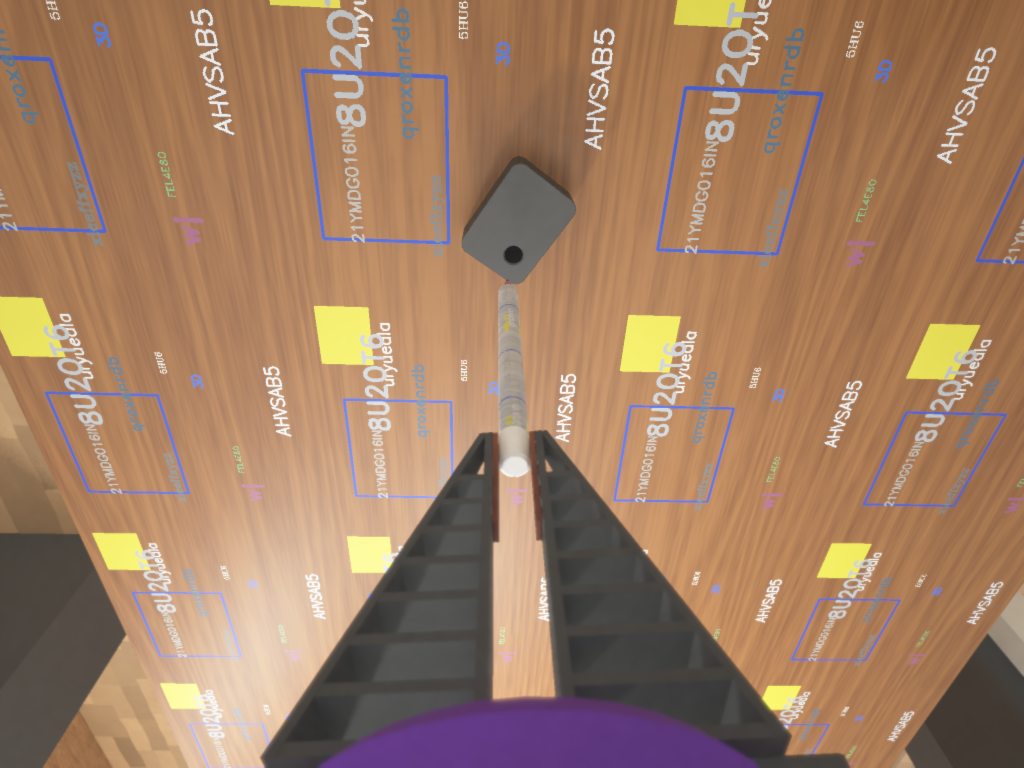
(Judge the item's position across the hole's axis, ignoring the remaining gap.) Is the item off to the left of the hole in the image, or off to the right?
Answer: It's off to the left.
